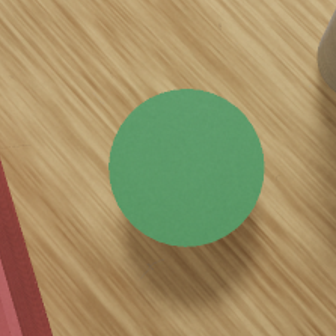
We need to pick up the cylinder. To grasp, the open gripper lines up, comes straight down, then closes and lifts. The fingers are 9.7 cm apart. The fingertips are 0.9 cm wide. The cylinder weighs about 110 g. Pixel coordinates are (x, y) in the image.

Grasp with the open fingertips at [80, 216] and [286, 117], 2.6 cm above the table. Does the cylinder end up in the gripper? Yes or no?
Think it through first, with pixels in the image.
Way in: clear.
The fingers overlap it by 1.6 cm from their tips.
Width at the pads: 6.1 cm
Once gripped, the pads press on it head-on.
Weight: about 110 g
Center of mass: [187, 167], 0.1 cm horizontally from the middle of where it's gripped
The pads can hold that.
Answer: Yes
